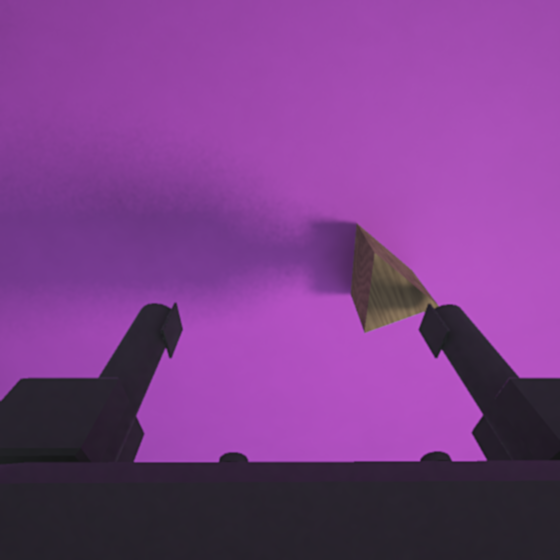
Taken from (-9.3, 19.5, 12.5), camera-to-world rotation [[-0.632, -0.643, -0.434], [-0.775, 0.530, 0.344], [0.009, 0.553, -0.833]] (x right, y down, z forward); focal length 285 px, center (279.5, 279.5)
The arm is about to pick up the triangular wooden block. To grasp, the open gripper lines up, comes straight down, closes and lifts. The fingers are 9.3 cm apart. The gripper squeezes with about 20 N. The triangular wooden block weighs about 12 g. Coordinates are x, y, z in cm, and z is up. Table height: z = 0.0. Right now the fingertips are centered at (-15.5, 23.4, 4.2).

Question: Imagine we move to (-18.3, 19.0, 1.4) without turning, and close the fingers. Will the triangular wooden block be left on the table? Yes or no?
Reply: No

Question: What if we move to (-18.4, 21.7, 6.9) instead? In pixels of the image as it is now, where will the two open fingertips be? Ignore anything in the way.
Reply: (259, 400) and (540, 400)

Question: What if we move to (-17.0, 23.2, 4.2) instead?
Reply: (213, 337) and (442, 337)

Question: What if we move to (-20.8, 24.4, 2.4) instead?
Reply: (257, 363) and (432, 363)

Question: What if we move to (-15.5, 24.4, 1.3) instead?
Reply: (182, 287) and (376, 288)
